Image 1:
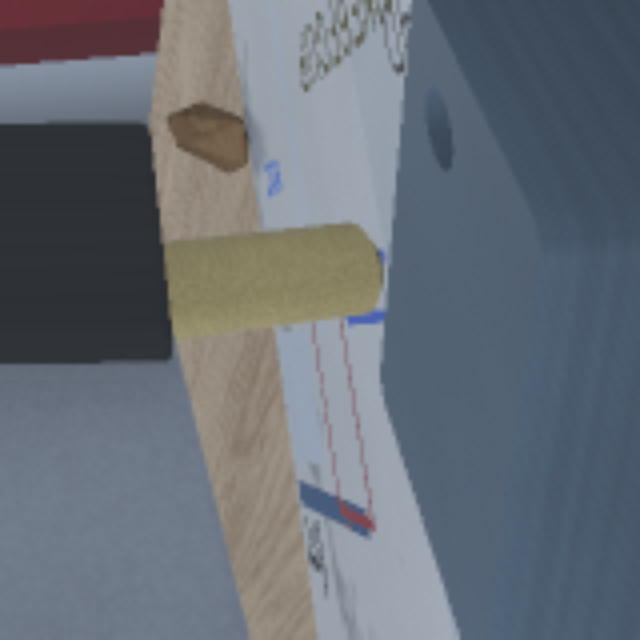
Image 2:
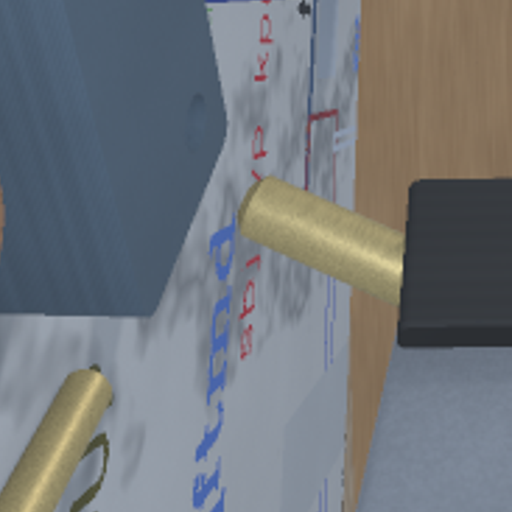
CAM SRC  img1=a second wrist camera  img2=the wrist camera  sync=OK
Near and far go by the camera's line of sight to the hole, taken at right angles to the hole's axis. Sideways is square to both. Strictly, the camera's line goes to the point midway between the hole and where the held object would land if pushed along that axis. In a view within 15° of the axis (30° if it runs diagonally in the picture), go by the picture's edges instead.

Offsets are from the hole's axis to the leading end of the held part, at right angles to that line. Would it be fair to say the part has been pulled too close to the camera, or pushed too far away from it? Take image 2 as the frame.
pulled

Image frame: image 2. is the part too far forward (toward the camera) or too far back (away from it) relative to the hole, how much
too far forward, 12.6 mm

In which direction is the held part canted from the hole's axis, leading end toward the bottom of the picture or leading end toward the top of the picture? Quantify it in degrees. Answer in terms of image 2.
Up, 21.1°

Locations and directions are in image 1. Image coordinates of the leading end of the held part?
x=367, y=266

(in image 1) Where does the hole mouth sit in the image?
x=439, y=128

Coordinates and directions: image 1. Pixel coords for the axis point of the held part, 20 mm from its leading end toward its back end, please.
x=195, y=287

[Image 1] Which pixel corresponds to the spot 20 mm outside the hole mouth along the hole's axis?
x=264, y=143

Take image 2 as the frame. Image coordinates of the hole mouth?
x=196, y=123

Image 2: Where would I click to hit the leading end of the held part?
x=247, y=201

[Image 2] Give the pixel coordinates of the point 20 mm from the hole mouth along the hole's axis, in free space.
x=323, y=124

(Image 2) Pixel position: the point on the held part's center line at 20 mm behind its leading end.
x=378, y=259

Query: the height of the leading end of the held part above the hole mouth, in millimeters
12.9 mm

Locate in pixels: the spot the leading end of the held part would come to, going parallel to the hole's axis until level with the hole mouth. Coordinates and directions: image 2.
x=156, y=199

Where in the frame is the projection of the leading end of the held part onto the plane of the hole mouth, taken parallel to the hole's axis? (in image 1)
x=491, y=255
